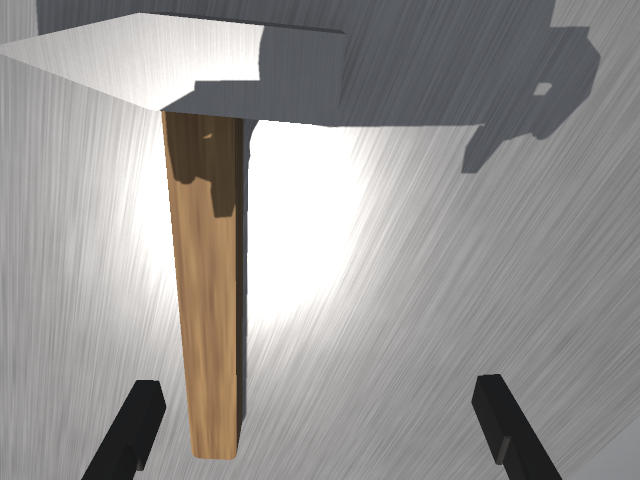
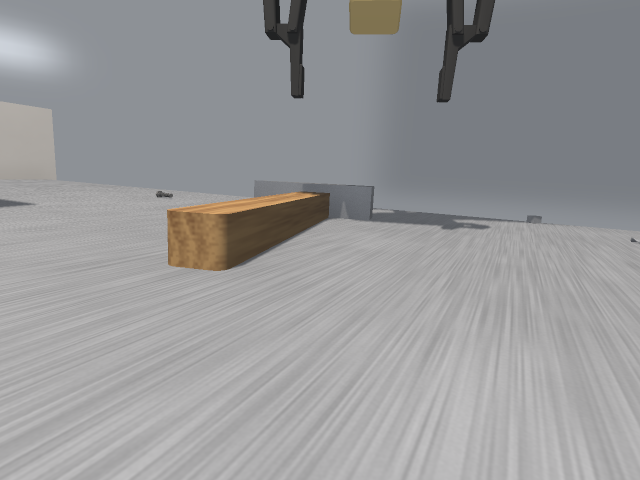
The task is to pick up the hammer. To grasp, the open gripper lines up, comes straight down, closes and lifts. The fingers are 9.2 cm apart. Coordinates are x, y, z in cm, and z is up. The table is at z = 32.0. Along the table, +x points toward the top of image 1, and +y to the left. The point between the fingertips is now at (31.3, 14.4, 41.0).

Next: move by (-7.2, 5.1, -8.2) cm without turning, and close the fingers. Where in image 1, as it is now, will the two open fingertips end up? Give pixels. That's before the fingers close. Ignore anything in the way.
(142, 363) and (309, 361)

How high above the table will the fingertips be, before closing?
0.8 cm

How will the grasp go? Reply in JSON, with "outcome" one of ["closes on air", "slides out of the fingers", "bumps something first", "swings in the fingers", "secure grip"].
{"outcome": "swings in the fingers"}

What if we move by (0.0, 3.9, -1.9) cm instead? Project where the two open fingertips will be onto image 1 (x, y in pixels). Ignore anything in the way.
(64, 348) and (338, 344)

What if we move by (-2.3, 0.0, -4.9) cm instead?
(209, 337) and (425, 333)

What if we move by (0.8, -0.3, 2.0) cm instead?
(143, 437) and (517, 431)

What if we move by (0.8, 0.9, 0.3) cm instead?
(122, 384) and (450, 379)

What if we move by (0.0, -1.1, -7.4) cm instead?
(240, 260) and (444, 257)

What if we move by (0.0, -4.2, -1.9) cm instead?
(306, 346) and (578, 342)

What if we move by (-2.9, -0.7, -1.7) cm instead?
(212, 409) and (462, 405)

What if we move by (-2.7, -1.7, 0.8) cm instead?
(226, 475) and (520, 469)
